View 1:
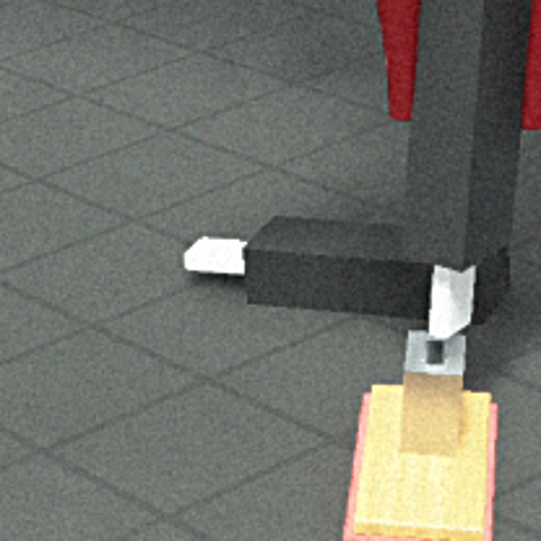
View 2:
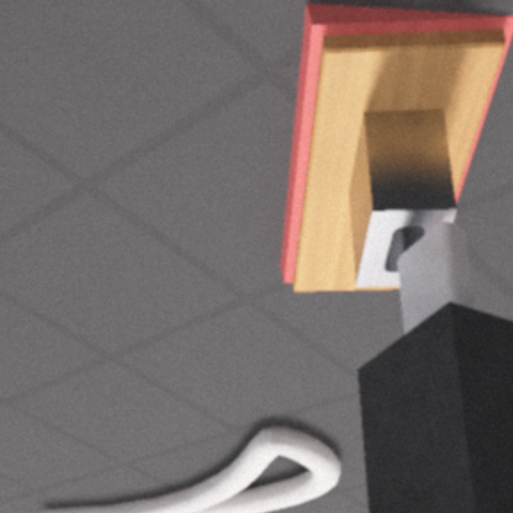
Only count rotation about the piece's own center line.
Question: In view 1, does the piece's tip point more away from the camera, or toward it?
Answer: Away
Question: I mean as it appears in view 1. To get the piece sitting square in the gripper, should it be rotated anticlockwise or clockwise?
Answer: Anticlockwise
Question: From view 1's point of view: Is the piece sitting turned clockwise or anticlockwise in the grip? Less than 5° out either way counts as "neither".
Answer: Clockwise
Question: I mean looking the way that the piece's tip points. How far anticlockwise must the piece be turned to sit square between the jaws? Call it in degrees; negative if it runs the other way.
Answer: 29
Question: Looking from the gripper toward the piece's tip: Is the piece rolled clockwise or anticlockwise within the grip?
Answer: Clockwise
